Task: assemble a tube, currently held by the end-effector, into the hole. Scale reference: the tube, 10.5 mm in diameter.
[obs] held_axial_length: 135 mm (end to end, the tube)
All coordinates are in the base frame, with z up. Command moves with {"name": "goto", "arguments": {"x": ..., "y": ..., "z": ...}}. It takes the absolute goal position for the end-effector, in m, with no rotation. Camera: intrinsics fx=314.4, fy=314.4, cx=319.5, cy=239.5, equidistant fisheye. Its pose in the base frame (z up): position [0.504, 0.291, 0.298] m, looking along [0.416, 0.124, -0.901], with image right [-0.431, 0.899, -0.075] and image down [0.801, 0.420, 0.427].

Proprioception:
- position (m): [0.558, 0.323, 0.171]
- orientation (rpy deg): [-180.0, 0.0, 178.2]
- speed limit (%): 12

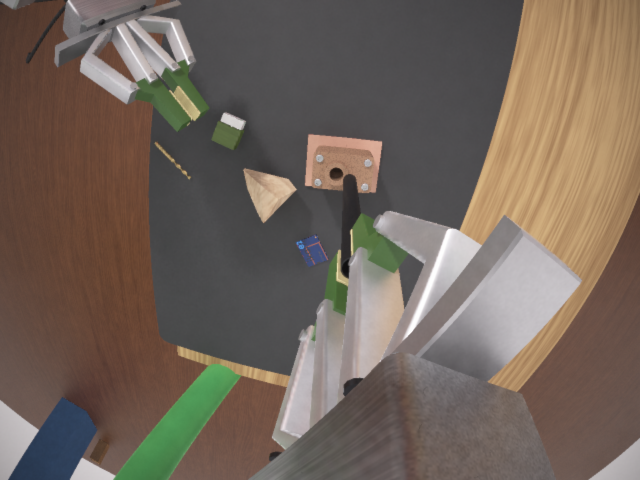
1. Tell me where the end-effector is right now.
[0.558, 0.323, 0.171]
